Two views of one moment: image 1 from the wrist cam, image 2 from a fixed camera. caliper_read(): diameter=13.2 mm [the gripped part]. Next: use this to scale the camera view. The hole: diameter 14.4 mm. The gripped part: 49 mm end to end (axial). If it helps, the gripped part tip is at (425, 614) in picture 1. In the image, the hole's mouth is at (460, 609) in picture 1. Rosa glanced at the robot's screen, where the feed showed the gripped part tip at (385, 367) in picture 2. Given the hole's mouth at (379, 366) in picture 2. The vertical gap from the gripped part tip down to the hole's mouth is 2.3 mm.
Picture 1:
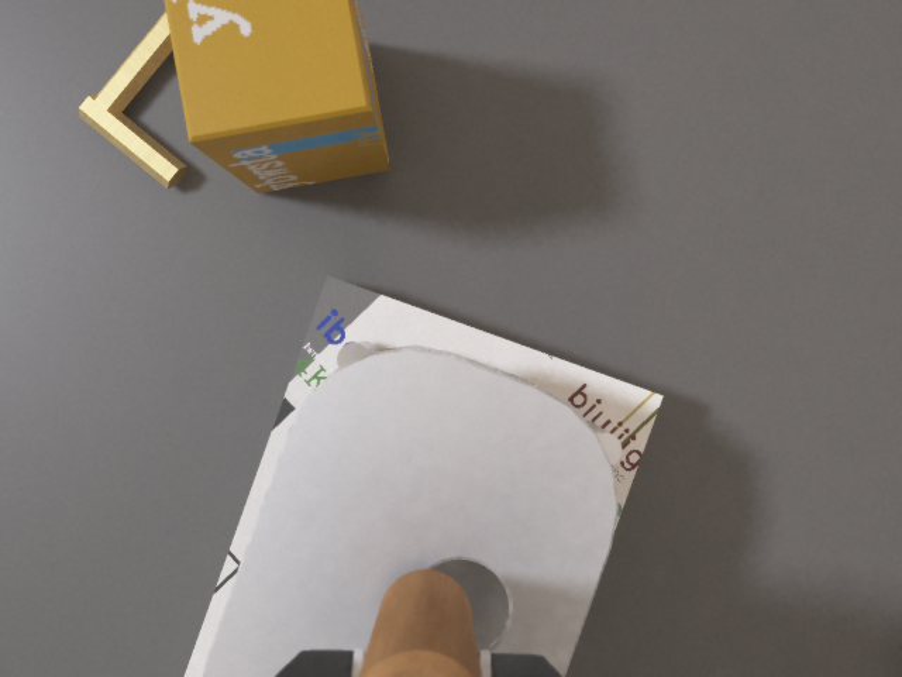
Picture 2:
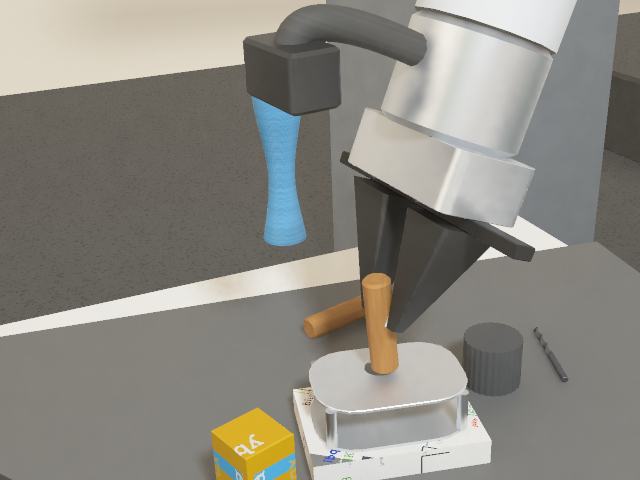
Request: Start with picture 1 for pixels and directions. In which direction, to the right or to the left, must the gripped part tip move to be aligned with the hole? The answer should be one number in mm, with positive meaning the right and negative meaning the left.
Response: 5

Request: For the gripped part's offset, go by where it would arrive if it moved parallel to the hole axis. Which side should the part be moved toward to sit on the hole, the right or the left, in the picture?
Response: right

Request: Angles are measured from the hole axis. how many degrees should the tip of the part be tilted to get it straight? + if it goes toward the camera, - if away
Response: +5°

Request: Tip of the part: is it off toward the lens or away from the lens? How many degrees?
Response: Away from the lens, 5°
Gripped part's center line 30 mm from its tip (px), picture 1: (421, 671)
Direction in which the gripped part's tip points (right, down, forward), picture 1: [0.00, 0.09, 1.00]
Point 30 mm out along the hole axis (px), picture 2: (378, 312)
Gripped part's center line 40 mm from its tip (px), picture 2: (377, 295)
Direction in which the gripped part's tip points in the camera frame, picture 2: [0.12, 0.88, 0.46]
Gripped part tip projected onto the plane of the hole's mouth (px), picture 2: (385, 371)
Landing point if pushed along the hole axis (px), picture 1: (425, 609)

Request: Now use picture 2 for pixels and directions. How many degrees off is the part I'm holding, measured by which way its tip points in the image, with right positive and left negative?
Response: 5°

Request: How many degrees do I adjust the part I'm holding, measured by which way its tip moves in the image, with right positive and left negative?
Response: -5°
